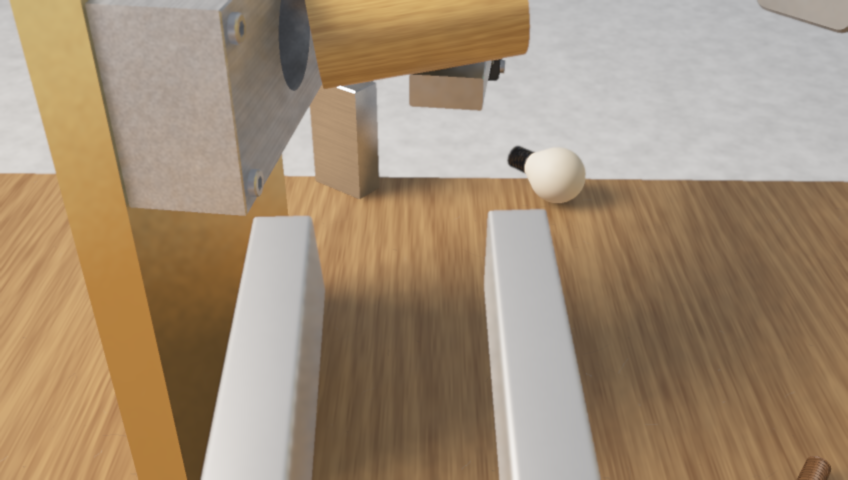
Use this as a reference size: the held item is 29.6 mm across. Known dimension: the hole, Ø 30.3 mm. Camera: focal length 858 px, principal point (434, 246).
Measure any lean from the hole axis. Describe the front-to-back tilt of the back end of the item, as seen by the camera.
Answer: Leaning away from the camera
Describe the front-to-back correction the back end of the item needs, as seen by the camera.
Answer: Leaning toward the camera
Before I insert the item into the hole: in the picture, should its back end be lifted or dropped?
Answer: Dropped
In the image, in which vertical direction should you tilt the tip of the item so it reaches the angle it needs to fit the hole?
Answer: Up
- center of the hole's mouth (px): (295, 31)
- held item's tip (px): (312, 31)
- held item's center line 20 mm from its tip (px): (389, 19)
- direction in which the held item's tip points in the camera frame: [-0.98, 0.18, -0.06]
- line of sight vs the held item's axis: 88 degrees
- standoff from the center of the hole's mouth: 4.6 mm
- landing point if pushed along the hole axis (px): (295, 31)
